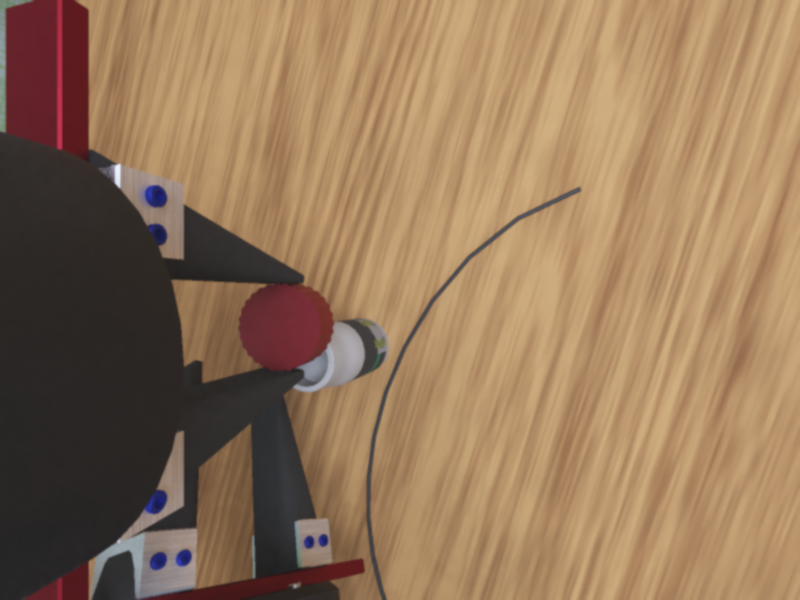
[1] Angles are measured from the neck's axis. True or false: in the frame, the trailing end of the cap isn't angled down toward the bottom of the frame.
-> False
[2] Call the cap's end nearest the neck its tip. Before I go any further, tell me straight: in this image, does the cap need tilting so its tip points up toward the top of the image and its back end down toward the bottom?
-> No
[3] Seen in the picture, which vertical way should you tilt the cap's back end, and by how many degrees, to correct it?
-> Up, 2.2°
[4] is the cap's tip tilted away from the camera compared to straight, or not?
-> yes
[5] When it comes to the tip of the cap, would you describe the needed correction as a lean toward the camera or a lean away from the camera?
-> Toward
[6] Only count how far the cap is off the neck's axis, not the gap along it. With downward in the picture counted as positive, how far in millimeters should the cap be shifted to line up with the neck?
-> +15 mm
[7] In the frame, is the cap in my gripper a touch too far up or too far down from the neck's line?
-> up
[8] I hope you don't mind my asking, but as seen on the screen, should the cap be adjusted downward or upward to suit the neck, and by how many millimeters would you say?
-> Downward, 15 mm
